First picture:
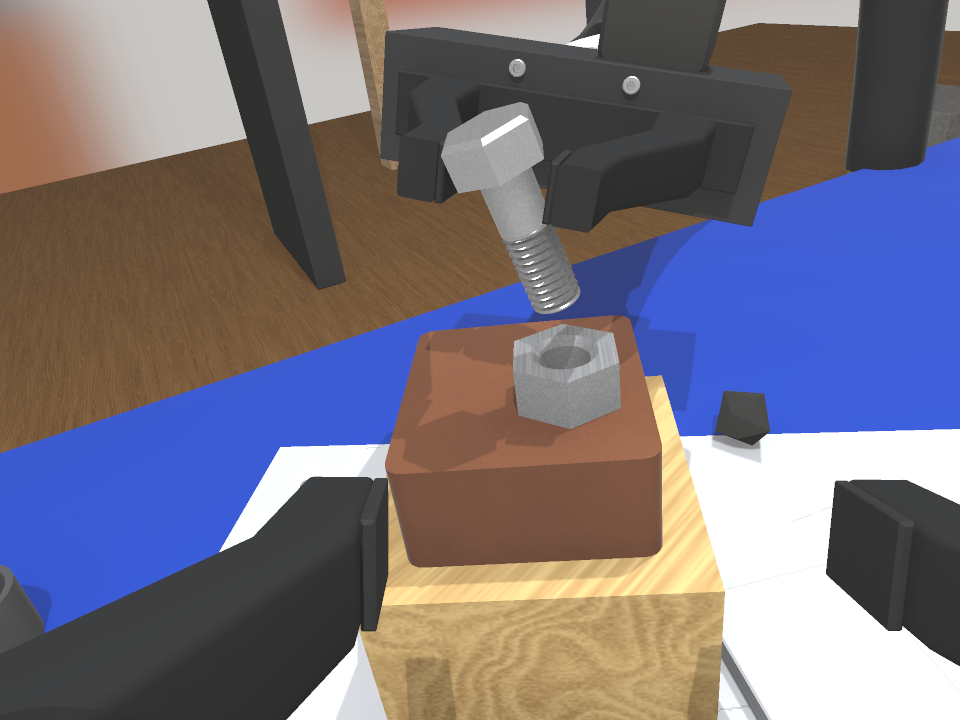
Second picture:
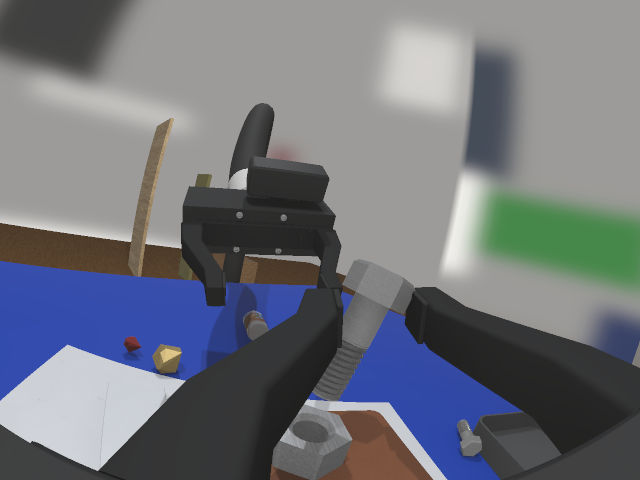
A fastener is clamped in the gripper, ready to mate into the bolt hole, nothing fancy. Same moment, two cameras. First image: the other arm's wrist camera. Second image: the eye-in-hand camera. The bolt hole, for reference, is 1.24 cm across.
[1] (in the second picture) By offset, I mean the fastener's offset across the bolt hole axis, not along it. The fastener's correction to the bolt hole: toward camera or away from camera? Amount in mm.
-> Toward camera, 1.2 mm.
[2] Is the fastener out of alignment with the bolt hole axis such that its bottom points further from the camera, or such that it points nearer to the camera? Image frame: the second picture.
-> Nearer
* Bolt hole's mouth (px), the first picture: (564, 351)
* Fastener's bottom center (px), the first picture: (557, 300)
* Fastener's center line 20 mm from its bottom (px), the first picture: (525, 225)
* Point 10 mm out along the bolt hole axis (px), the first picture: (561, 314)
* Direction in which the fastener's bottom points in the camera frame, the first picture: [0.40, 0.77, 0.50]
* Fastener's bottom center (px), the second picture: (322, 392)
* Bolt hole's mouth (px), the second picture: (311, 427)
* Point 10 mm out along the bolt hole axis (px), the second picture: (318, 404)
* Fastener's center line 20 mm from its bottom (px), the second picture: (352, 339)
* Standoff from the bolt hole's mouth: 14.5 mm
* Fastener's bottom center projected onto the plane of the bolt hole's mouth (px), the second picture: (312, 425)
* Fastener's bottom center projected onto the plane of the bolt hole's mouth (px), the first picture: (561, 353)
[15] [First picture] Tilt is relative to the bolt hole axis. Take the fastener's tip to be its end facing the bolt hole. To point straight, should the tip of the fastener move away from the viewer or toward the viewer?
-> toward
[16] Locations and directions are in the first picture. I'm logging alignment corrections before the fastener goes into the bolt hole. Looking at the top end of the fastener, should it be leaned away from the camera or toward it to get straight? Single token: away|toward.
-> away
